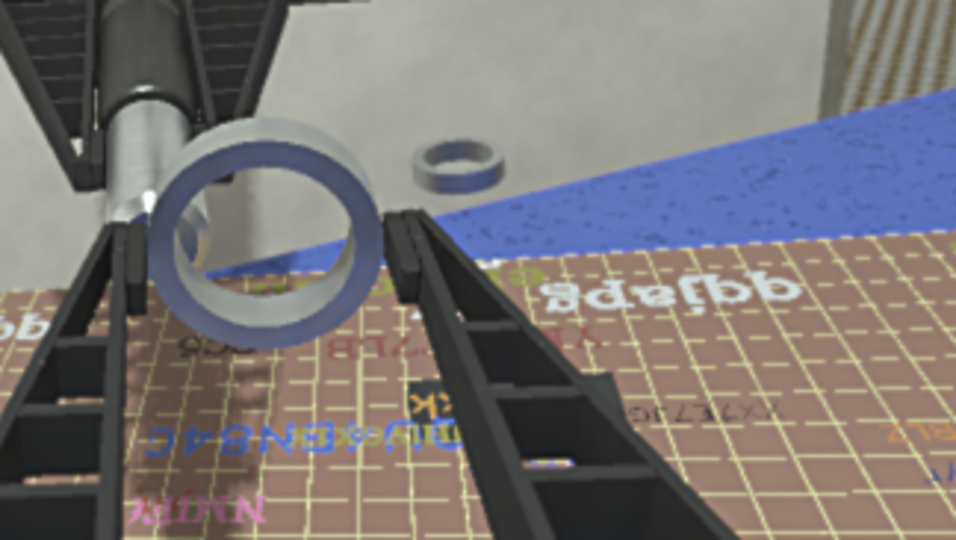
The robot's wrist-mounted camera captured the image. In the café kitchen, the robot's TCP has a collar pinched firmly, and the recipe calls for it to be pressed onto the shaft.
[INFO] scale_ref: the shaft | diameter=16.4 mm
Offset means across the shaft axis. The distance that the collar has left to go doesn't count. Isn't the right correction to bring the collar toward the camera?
No
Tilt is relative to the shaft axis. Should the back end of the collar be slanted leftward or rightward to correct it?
It should be slanted rightward.
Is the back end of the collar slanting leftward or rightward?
It slants leftward.
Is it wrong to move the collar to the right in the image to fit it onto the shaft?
Yes
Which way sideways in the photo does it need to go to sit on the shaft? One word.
left
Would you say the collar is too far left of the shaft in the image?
No
